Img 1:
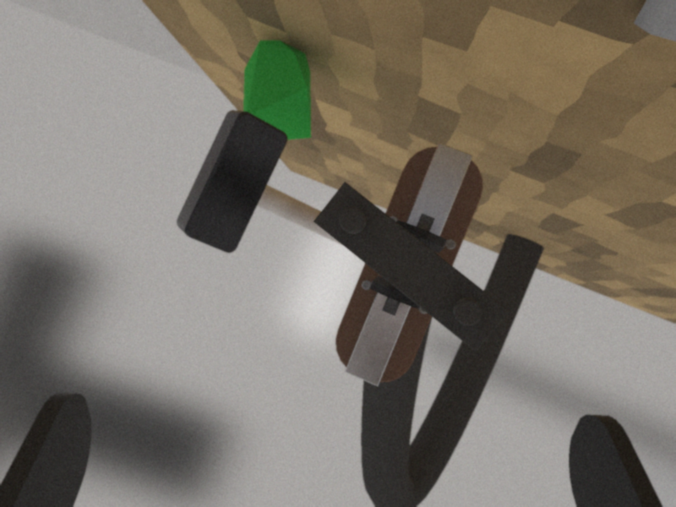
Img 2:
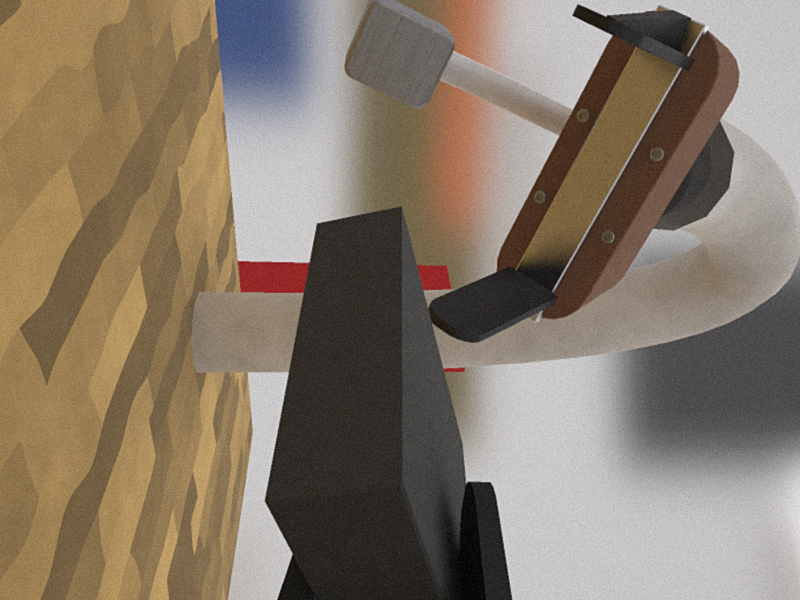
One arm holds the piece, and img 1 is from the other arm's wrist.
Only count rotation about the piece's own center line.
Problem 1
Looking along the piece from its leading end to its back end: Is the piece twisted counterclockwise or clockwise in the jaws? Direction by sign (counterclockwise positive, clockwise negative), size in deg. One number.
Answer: -16.3
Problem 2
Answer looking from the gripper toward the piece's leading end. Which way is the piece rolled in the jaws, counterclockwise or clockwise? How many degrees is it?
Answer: counterclockwise, 16.3°
